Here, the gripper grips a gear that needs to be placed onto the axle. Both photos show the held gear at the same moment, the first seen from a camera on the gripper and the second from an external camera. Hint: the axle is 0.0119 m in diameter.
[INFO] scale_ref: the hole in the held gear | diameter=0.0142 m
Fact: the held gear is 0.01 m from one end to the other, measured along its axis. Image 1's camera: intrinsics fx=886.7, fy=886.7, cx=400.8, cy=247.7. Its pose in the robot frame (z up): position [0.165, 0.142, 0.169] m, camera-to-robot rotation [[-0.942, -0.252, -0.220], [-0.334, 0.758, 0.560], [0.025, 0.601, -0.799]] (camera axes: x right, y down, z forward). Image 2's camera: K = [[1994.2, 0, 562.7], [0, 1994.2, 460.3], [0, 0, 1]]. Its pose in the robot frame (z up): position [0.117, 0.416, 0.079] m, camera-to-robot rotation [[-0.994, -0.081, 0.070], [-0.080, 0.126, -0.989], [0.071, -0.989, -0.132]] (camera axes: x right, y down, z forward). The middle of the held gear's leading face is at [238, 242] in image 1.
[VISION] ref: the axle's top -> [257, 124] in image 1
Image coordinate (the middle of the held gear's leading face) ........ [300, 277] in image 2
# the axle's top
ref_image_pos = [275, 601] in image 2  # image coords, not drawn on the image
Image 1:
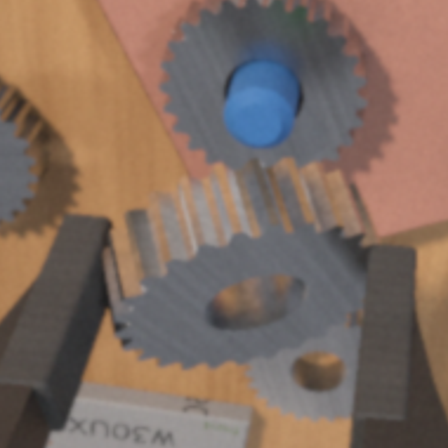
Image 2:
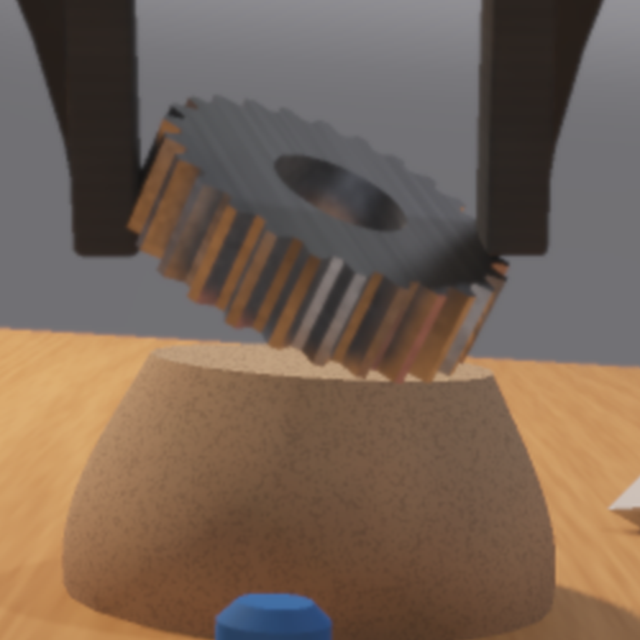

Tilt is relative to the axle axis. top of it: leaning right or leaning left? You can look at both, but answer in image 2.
right
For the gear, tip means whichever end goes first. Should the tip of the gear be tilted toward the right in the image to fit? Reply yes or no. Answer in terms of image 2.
yes
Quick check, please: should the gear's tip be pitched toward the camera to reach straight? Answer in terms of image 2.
Yes
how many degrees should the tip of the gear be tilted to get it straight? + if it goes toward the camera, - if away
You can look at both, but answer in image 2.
+21°
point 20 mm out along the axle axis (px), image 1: [244, 189]
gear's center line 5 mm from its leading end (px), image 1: [247, 272]
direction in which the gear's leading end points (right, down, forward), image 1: [-0.32, -0.82, 0.47]
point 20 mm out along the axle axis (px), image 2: [285, 407]
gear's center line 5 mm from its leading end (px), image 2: [320, 235]
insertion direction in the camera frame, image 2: [-0.07, 0.99, 0.13]
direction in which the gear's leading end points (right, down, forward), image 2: [-0.45, 0.80, 0.40]
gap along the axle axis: 33.3 mm
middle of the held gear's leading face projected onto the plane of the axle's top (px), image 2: [283, 601]
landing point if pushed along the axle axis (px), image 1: [262, 124]
